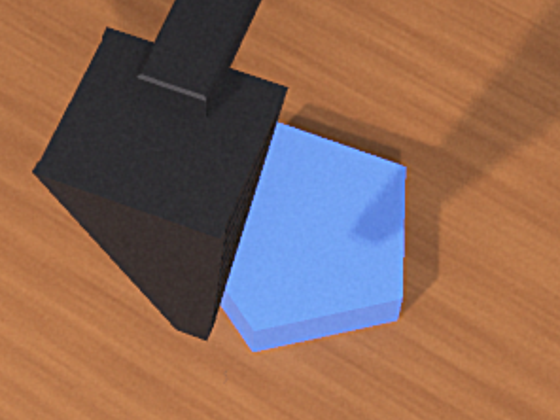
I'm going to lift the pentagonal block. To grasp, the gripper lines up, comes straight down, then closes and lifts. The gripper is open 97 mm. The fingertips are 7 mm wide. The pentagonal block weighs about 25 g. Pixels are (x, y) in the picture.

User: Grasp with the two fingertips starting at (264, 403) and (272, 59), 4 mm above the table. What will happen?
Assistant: It's held firmly, and lifts cleanly.
